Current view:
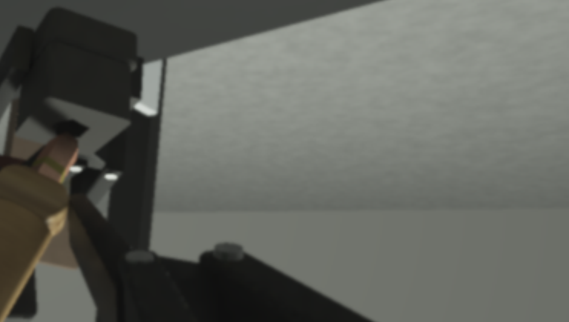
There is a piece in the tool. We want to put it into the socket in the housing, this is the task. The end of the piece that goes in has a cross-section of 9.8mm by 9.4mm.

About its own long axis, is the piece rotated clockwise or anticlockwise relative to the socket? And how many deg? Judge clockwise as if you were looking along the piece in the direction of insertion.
21 deg anticlockwise
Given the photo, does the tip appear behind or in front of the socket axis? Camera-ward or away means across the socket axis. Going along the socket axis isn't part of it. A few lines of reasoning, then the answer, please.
Tip at [68, 140], socket at [70, 129]
Gap along the axis ≈ 1.5 mm
Pushed straight in, it lands at [69, 136]
Its miss has a component of 7.0 px away from the viewer
Scale that way ≈ 1.65 px/mm
Offset = 7.0 / 1.65 = 4.2 mm
Answer: Behind
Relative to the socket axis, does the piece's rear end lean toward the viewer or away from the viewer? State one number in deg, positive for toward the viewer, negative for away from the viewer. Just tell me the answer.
11
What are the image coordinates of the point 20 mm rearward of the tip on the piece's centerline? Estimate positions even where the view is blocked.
[37, 190]
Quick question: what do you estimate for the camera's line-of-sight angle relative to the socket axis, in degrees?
61
